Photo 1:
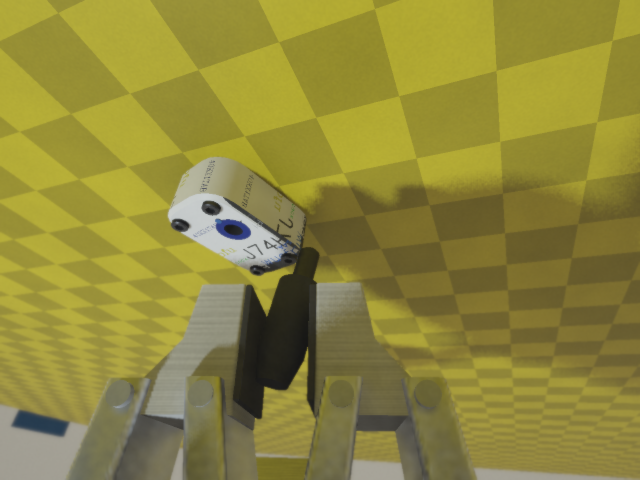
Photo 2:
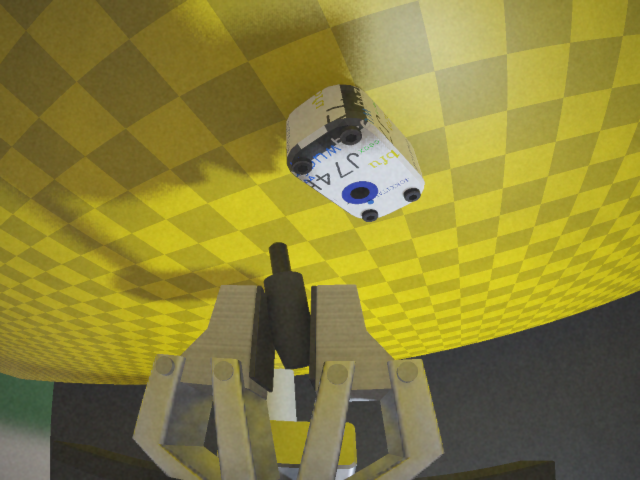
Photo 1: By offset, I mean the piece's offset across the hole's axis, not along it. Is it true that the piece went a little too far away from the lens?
No

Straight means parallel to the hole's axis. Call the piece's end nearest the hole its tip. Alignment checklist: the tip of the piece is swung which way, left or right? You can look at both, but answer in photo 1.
right

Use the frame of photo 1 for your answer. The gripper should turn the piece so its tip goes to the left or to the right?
So the tip goes to the left.

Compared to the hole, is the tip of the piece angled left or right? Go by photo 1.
Right.

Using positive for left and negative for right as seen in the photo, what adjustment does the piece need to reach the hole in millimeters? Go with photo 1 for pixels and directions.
+23 mm

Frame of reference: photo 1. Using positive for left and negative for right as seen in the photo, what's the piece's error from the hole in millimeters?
-23 mm
